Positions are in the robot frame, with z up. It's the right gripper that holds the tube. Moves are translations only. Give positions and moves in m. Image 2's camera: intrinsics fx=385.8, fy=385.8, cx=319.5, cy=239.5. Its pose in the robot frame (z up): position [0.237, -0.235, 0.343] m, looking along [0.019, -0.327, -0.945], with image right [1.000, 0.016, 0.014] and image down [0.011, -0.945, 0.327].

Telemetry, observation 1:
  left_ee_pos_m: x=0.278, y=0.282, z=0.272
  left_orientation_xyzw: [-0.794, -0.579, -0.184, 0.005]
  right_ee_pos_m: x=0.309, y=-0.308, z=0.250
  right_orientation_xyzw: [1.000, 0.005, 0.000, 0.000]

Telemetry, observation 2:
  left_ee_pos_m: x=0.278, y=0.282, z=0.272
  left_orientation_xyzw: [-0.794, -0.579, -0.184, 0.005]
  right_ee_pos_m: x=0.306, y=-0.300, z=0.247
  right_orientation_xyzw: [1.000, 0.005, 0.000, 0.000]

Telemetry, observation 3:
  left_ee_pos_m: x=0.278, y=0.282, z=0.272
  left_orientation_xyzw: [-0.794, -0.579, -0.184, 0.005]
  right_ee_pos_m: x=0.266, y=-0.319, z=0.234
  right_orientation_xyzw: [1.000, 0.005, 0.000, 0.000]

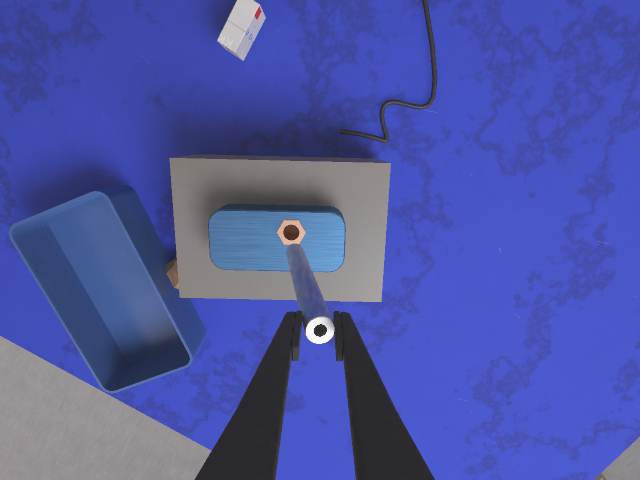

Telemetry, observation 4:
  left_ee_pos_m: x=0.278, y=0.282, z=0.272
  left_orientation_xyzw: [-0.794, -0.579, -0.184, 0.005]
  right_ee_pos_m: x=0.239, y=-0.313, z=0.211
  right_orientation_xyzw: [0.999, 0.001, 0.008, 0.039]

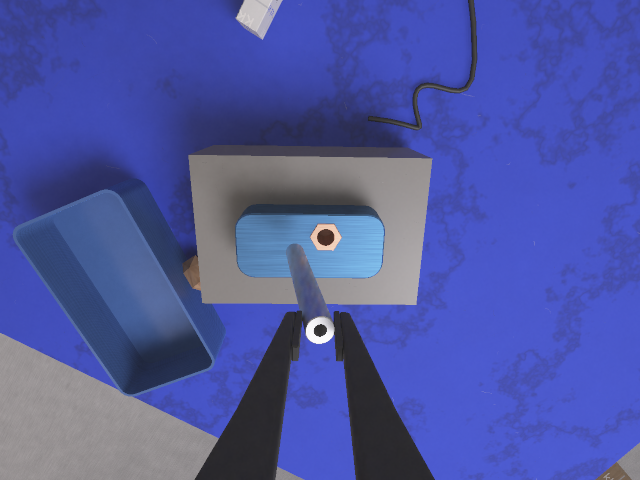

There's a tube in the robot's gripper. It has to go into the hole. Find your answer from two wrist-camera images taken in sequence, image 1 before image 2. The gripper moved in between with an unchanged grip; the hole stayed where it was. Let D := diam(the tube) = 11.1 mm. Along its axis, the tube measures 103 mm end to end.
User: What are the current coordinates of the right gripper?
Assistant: x=0.239, y=-0.313, z=0.211

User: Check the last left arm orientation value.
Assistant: [-0.794, -0.579, -0.184, 0.005]

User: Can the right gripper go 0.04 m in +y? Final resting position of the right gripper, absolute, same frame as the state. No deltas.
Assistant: x=0.239, y=-0.273, z=0.211
